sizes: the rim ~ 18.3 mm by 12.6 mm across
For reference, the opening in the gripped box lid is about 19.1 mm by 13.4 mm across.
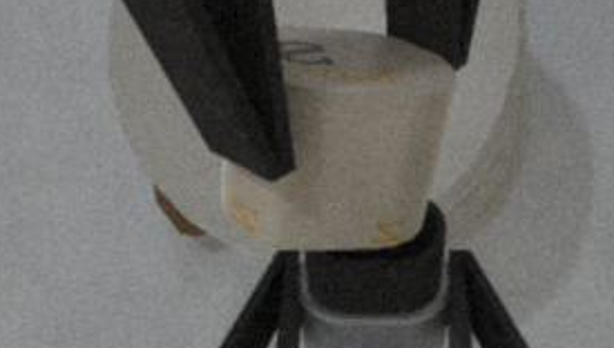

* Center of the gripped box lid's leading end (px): [323, 208]
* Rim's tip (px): [374, 226]
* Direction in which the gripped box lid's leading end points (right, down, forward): [-0.17, 0.79, 0.59]
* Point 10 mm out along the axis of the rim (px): [374, 166]
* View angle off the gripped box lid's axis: 60.8°
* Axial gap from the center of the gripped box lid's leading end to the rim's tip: 5 mm
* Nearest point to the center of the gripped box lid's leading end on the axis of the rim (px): [374, 195]
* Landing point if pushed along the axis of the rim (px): [325, 239]
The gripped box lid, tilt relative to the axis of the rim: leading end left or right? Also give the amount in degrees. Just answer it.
Left, 10.5°
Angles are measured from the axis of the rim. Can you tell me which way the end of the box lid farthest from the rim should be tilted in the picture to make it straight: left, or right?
Left
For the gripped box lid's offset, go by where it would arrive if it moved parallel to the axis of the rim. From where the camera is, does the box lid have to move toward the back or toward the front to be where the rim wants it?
back
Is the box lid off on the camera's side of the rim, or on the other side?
the camera's side
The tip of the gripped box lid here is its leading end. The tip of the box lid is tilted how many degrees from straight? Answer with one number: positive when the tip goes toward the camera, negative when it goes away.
+15.9°
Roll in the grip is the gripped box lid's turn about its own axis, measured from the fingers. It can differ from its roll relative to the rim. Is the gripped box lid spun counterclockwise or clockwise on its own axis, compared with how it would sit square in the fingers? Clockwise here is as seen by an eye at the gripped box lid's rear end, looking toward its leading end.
Clockwise
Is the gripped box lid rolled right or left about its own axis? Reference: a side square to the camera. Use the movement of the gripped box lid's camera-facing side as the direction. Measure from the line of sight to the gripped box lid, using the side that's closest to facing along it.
Right
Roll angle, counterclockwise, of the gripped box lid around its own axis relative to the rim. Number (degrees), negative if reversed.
17.6
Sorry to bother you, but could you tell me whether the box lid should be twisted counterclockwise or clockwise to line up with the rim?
Clockwise
